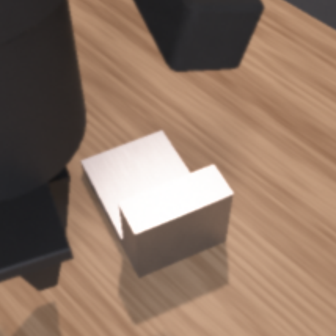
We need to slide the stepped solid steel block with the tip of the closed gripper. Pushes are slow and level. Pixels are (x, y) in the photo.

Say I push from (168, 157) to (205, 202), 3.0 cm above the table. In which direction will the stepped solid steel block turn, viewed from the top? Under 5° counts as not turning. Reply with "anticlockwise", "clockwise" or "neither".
clockwise
